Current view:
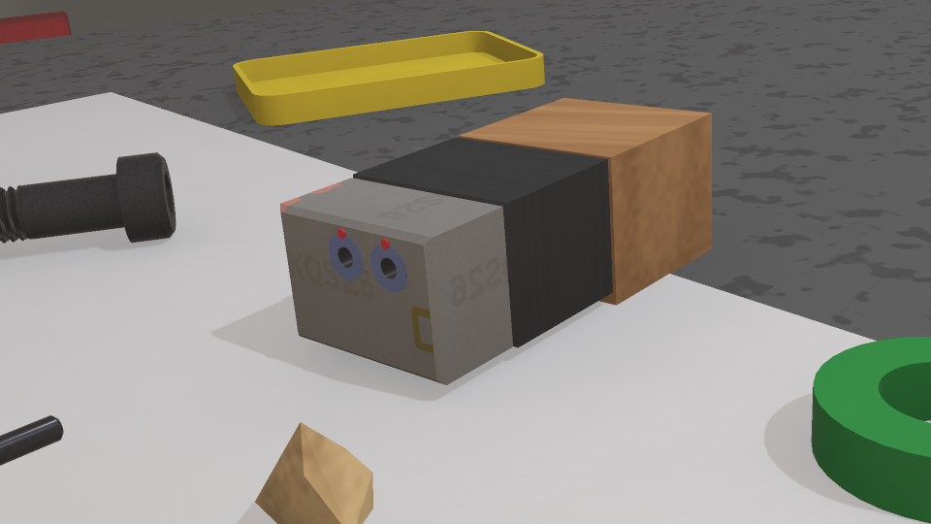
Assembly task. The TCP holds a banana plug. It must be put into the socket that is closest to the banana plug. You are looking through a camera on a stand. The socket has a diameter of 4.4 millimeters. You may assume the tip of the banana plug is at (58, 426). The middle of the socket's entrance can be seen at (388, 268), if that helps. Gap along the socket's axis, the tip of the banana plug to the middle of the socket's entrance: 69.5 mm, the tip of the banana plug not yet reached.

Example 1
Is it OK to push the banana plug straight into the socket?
Not yet. Swing the banana plug's tail end 2° toward the bottom of the picture and 2° toward the viewer, pivoting on its tip. Shift the banana plug 0.13 cm toward the top of the picture and 0.07 cm toward the viewer. Then slide it straight in.
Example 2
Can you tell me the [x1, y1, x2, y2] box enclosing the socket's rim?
[380, 257, 396, 279]
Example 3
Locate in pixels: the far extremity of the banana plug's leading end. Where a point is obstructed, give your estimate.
(55, 427)
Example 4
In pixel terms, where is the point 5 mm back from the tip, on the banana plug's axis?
(26, 439)
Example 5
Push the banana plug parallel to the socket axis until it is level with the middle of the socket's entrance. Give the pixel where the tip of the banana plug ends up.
(389, 275)
